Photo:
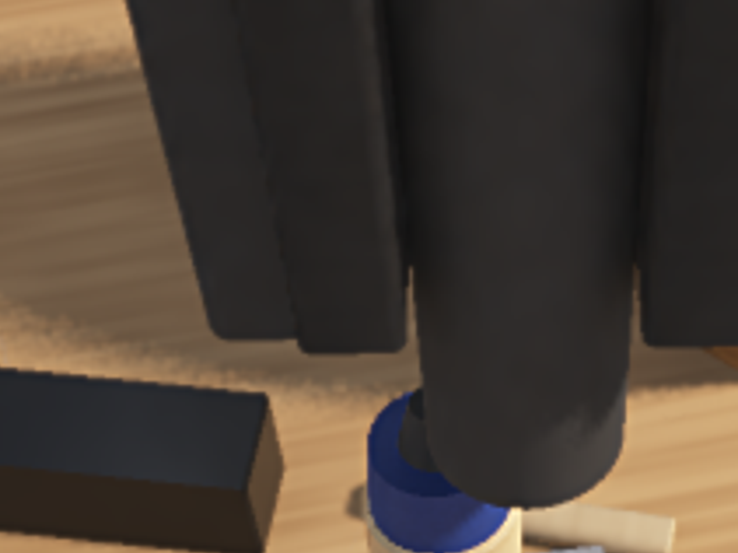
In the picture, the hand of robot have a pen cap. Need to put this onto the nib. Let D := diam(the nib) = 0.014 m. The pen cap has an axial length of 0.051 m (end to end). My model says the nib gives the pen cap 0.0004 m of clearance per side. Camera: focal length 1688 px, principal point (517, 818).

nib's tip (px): (431, 402)
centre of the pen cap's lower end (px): (525, 430)
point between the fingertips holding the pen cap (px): (522, 234)
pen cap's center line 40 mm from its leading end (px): (519, 45)
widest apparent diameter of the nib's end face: 47 px
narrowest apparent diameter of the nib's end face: 37 px
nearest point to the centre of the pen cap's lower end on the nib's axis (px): (430, 394)
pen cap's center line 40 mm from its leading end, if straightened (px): (519, 45)
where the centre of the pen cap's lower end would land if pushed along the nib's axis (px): (525, 438)

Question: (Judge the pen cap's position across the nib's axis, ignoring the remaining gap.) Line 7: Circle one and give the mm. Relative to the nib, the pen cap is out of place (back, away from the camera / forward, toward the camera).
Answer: Forward, toward the camera, 4.5 mm

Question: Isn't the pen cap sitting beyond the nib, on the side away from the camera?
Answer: No

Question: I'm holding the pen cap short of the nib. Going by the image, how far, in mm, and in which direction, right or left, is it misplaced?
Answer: 8.2 mm, right

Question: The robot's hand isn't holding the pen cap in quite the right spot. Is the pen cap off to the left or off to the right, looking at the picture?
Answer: It's off to the right.
